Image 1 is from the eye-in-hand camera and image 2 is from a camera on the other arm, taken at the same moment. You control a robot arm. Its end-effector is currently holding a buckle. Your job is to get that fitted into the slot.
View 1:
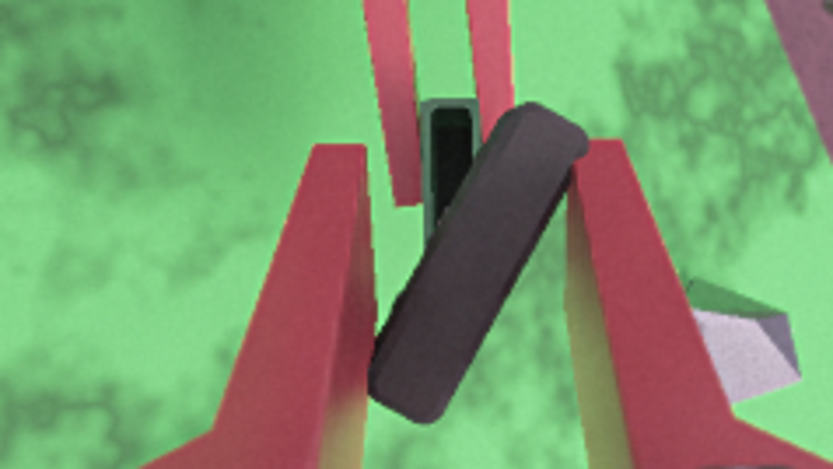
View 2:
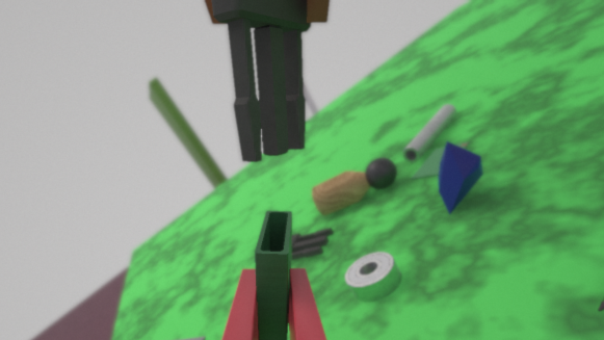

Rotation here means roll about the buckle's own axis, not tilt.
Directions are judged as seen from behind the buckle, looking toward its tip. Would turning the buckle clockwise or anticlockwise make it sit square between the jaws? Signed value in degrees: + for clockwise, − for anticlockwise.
-31
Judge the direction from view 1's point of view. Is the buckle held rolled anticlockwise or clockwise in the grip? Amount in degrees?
31° clockwise
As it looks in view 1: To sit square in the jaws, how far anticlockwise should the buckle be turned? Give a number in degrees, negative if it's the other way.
31
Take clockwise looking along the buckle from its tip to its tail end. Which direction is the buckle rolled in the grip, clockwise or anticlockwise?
Anticlockwise
